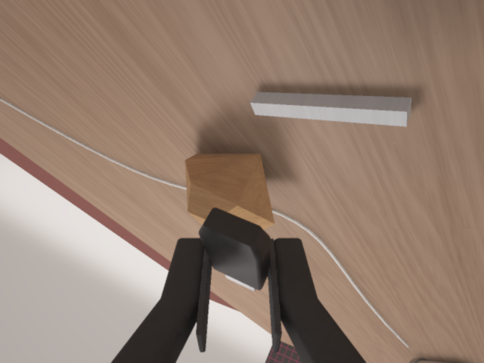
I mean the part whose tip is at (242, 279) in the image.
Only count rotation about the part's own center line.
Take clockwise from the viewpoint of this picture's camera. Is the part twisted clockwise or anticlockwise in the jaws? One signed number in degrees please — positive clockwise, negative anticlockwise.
26
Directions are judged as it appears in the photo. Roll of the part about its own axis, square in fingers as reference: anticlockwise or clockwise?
Clockwise
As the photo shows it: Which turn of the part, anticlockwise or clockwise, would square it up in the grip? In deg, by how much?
Anticlockwise, 26°
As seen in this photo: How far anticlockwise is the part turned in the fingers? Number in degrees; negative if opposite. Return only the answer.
-26
